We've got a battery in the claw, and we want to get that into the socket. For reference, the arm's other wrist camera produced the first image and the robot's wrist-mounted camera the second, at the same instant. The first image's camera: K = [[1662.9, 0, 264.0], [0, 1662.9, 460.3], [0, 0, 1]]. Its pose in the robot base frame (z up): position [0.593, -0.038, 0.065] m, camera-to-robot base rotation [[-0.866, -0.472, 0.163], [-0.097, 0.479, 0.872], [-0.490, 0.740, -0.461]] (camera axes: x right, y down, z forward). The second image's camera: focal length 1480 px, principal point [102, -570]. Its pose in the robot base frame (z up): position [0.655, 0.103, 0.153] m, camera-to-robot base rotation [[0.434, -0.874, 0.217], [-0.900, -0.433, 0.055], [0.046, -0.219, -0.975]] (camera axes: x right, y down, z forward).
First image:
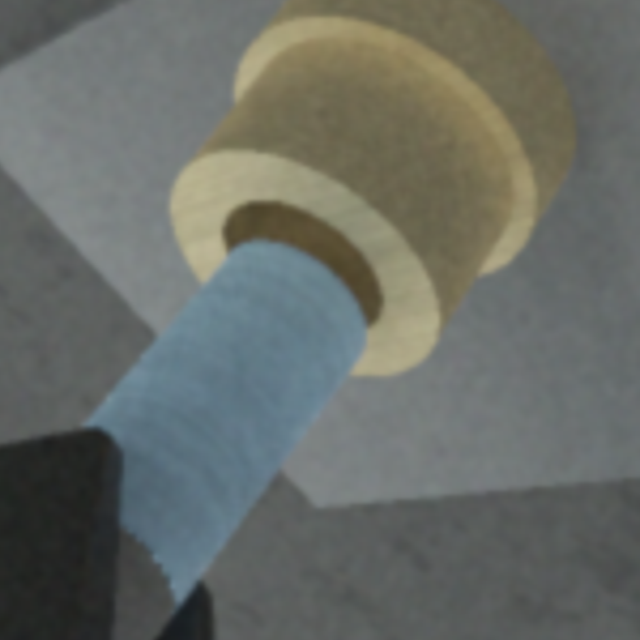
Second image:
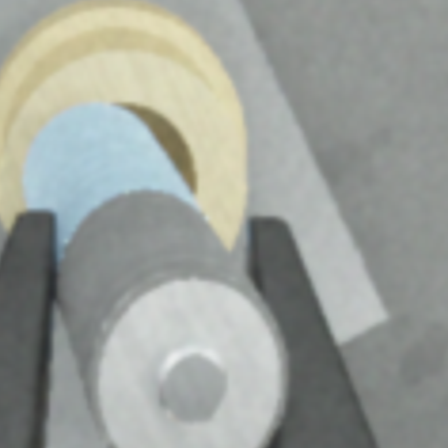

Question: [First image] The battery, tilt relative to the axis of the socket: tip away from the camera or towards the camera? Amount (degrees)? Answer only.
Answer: 5° away
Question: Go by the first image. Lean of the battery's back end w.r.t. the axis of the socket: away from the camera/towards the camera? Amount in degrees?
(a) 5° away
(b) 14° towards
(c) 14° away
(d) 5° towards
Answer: d
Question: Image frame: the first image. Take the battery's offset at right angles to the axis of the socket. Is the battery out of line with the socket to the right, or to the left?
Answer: right
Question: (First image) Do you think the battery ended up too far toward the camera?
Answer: No
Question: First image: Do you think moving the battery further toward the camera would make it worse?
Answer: No
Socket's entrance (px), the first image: [301, 269]
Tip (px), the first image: [295, 306]
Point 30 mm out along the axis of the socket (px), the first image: [111, 541]
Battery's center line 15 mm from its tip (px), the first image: [202, 423]
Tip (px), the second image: [92, 176]
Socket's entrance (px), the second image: [123, 182]
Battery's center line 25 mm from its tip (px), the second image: [132, 259]
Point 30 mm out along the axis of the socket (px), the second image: [144, 281]
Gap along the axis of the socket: 1.4 mm
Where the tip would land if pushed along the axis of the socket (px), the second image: [92, 172]
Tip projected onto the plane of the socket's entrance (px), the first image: [303, 294]
